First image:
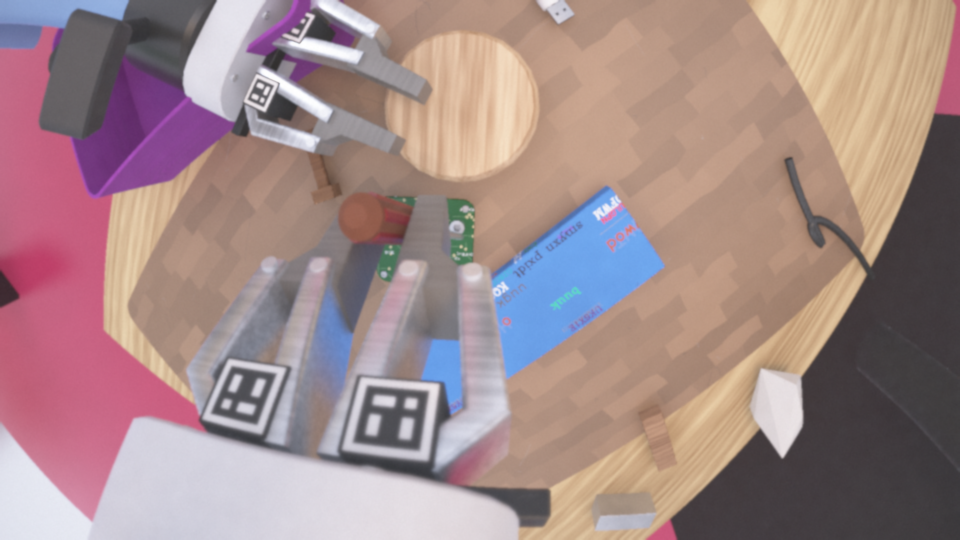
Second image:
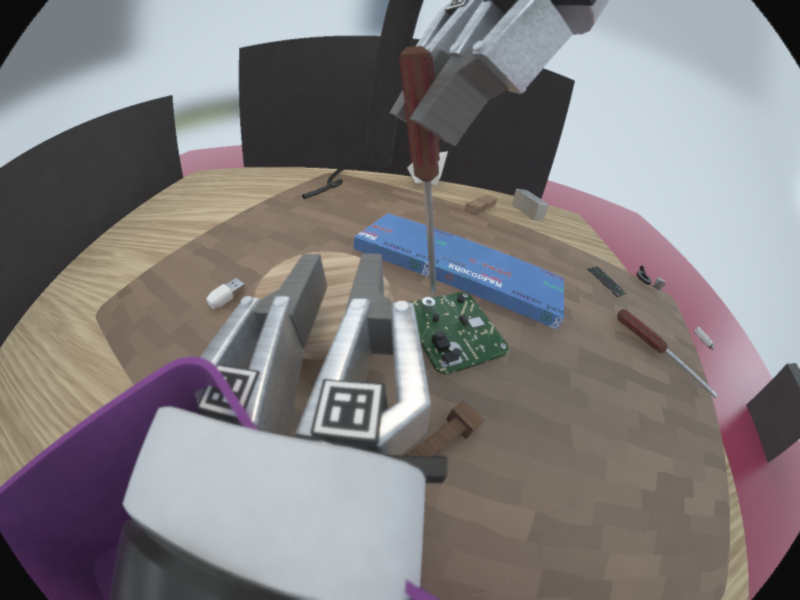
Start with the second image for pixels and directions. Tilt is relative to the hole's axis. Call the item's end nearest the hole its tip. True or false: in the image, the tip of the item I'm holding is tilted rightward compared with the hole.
True
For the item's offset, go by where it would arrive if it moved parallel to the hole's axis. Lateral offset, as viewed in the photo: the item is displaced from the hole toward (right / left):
Right
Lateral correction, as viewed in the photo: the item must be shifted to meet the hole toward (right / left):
Left
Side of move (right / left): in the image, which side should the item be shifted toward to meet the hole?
Left
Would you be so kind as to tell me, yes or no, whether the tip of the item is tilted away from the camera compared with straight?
Yes
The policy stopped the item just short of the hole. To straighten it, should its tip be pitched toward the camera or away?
Its tip should be pitched toward the camera.
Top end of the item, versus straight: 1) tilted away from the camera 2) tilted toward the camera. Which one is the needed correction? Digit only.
1
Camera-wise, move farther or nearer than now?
Nearer
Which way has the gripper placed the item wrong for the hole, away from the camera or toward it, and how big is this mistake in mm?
Away from the camera, 4.8 mm.
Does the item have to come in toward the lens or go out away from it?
in
